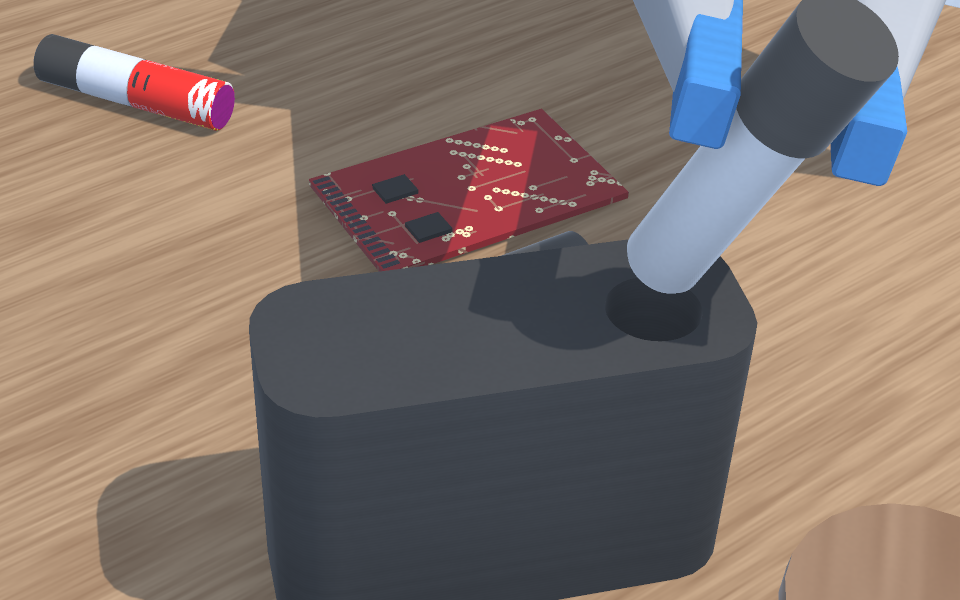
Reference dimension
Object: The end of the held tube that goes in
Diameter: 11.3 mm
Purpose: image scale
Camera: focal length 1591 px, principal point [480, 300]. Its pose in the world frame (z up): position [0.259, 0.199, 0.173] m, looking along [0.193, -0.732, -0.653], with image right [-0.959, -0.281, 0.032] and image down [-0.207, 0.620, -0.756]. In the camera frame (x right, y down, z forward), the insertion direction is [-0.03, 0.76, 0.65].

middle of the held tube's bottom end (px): [660, 262]
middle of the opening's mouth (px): [653, 308]
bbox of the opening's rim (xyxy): [604, 277, 702, 341]
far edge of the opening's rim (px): [657, 277]
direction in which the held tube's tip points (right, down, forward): [-0.36, 0.52, 0.78]
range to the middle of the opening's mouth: 22.8 cm
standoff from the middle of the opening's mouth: 7 mm
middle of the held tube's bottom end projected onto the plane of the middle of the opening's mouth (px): [655, 297]
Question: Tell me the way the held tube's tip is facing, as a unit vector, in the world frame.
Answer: [0.38, -0.15, -0.91]
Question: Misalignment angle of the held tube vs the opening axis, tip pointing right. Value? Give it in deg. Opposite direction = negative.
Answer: -21.3
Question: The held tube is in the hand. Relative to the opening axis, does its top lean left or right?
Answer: right
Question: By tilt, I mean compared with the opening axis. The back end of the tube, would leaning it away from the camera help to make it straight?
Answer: Yes
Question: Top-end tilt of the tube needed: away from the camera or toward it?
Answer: The top end needs tilting 11.8° away from the camera.
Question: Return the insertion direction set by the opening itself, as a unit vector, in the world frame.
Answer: [0.00, 0.00, -1.00]
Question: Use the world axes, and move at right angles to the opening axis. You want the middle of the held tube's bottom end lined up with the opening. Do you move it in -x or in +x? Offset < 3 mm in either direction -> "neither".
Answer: neither
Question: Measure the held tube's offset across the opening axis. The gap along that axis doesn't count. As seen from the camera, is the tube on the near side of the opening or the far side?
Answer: far
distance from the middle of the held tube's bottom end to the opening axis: 2 mm
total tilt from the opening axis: 24.3°
